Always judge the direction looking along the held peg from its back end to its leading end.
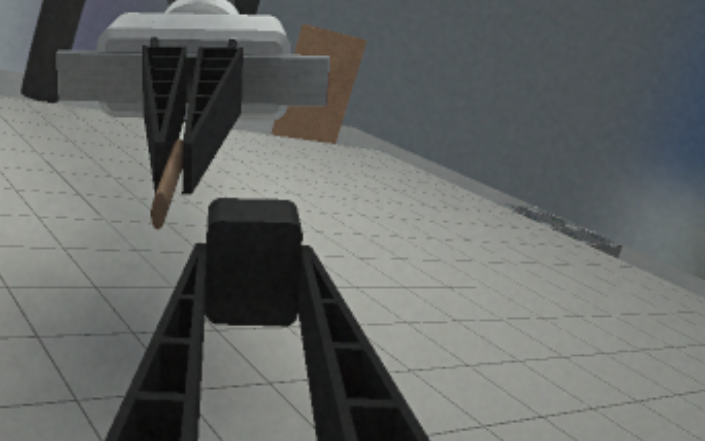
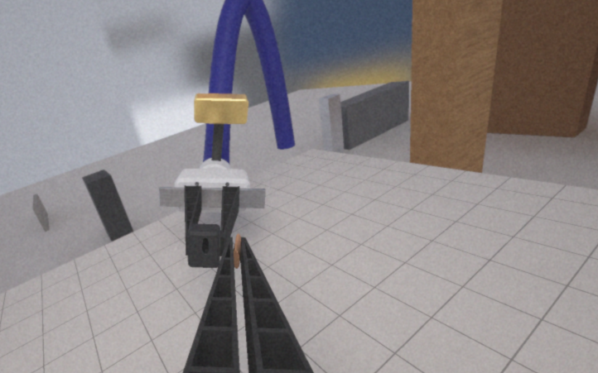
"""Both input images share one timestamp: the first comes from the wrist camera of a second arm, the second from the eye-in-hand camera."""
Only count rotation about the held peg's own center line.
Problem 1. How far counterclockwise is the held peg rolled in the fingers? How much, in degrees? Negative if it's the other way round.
6
